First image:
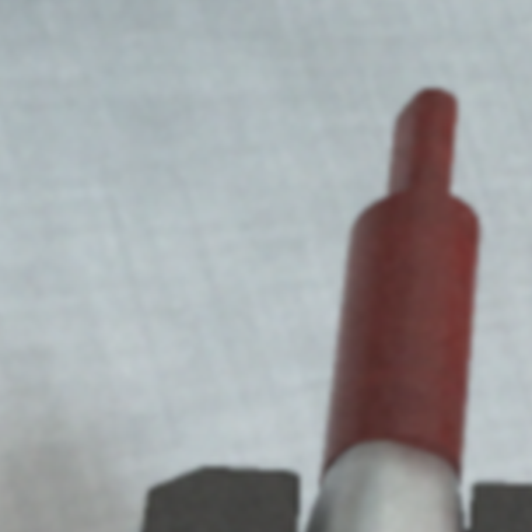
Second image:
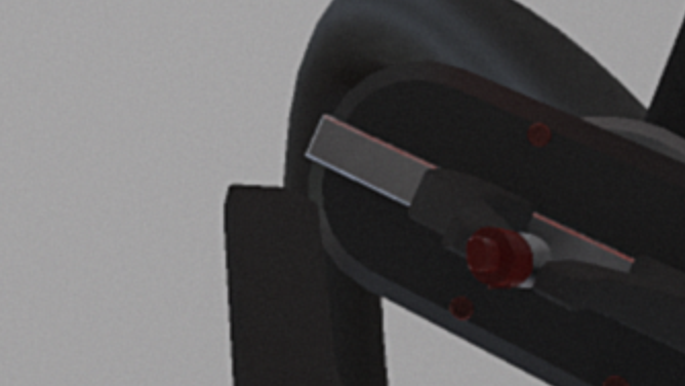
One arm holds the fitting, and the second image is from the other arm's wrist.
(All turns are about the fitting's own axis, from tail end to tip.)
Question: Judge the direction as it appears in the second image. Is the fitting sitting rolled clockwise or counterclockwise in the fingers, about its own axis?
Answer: counterclockwise
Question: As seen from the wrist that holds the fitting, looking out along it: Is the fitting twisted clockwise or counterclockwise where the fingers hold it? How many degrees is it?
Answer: 26° clockwise
